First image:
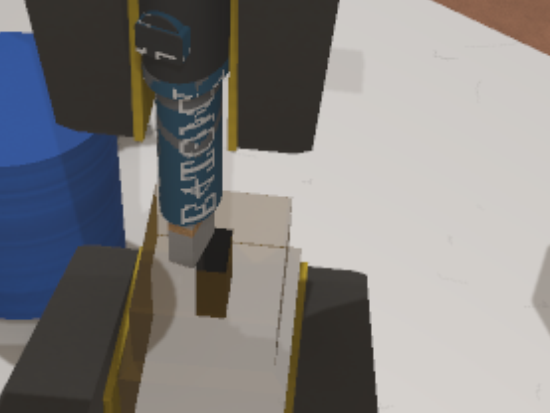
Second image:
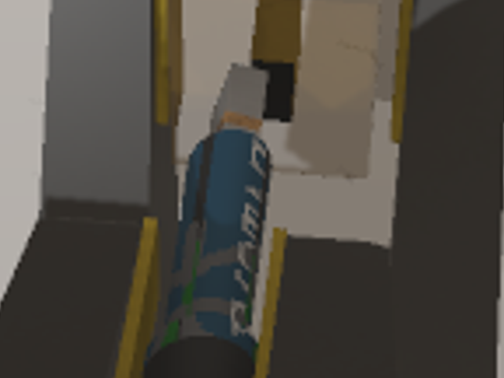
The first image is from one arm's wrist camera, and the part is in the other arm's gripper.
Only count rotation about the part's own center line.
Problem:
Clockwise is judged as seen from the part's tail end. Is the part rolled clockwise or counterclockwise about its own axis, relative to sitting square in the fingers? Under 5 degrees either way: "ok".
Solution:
Clockwise
